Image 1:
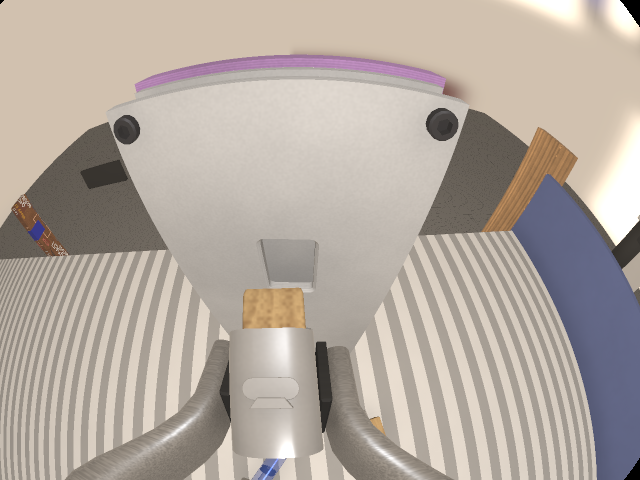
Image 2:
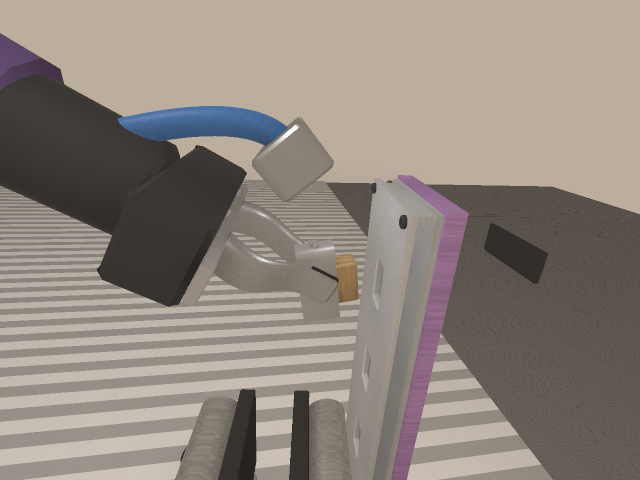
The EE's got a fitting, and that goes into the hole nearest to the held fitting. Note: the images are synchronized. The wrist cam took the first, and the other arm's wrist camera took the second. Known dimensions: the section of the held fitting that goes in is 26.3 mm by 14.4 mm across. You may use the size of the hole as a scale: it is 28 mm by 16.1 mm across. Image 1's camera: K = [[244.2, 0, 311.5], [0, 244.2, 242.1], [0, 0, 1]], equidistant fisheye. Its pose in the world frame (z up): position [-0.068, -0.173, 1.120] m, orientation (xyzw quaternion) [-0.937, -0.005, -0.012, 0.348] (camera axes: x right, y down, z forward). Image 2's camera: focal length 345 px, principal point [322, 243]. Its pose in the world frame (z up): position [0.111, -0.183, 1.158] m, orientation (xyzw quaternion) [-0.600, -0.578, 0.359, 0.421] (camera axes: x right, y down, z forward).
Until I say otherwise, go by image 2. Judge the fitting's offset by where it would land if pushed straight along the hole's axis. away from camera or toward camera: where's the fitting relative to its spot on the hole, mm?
away from camera, 1.2 mm
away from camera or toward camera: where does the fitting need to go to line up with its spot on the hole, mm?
toward camera, 1.2 mm
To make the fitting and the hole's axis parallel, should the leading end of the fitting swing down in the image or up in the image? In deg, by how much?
Down, 9.8 deg
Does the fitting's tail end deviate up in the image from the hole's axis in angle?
No
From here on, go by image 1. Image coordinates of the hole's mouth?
[289, 269]
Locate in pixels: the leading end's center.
[276, 304]
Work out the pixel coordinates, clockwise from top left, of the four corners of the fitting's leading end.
[244, 289], [301, 287], [298, 315], [257, 316]
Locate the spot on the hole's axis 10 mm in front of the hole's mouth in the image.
[287, 297]
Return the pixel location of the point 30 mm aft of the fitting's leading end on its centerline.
[281, 411]
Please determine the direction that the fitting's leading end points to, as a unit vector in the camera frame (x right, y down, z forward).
[-0.08, -0.84, 0.53]
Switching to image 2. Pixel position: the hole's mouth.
[377, 283]
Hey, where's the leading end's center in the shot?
[354, 276]
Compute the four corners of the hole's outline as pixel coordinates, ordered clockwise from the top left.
[377, 257], [383, 268], [377, 309], [372, 295]
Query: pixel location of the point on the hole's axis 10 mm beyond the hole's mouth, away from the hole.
[361, 282]
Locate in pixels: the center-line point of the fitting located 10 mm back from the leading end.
[339, 278]
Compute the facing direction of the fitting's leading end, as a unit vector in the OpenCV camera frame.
[0.98, -0.14, 0.11]
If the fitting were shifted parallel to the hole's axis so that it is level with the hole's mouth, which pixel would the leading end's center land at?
[377, 276]
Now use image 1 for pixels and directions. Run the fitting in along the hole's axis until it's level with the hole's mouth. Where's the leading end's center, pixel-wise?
[279, 264]
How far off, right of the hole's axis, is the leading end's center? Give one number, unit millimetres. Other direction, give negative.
-3.2
